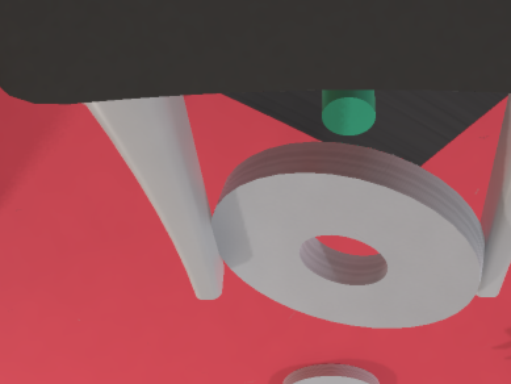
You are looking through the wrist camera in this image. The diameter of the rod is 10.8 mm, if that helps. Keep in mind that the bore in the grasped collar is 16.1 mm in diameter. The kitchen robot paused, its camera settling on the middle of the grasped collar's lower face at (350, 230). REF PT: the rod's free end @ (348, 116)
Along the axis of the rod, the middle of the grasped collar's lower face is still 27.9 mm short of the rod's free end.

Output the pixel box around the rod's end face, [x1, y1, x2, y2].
[322, 97, 375, 135]
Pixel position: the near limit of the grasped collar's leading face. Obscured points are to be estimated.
(347, 142)
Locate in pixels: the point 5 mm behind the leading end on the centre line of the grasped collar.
(345, 253)
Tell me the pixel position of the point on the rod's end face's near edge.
(348, 97)
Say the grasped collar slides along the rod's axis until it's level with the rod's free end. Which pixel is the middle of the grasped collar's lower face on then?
(349, 124)
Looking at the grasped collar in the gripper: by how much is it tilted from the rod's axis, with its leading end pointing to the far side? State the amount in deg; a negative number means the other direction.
-4
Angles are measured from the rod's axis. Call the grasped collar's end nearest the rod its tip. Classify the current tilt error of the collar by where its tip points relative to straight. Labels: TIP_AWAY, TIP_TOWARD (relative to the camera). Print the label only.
TIP_TOWARD
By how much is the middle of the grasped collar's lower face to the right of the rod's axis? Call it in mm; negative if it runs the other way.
0
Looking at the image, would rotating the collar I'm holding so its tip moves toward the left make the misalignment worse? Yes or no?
No
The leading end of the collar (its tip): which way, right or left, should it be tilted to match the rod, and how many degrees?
Left, 12°
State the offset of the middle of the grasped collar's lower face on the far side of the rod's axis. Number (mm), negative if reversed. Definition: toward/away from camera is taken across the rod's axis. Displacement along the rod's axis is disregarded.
+2
